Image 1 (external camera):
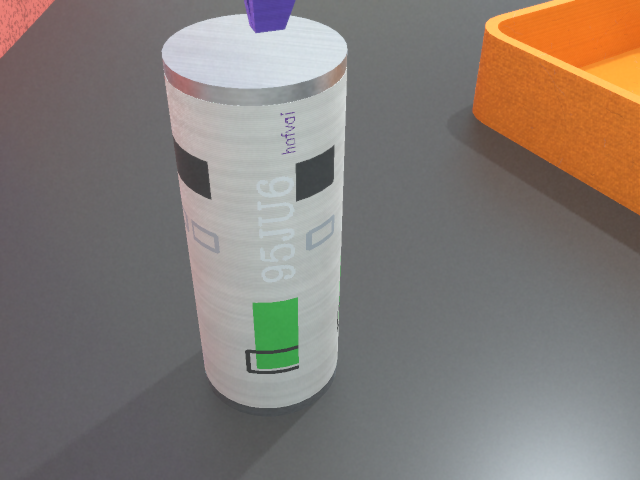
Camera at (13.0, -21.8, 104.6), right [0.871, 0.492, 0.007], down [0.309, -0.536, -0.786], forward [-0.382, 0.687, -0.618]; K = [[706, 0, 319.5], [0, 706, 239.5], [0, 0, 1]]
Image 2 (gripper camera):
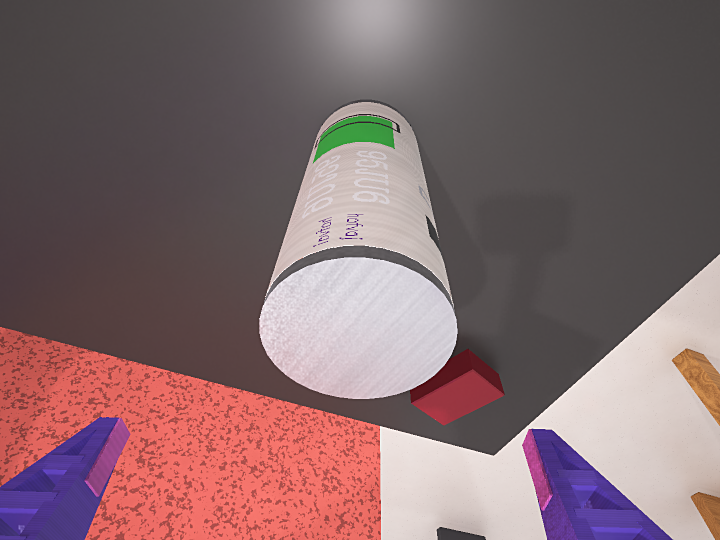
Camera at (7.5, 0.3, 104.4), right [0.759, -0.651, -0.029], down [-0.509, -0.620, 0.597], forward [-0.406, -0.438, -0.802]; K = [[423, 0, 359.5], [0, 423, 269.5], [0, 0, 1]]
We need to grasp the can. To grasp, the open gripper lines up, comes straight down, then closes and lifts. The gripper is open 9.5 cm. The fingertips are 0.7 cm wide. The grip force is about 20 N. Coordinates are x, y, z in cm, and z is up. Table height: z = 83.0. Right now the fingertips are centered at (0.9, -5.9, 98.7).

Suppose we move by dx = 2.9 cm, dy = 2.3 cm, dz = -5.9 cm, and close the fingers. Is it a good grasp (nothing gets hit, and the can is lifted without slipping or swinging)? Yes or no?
No
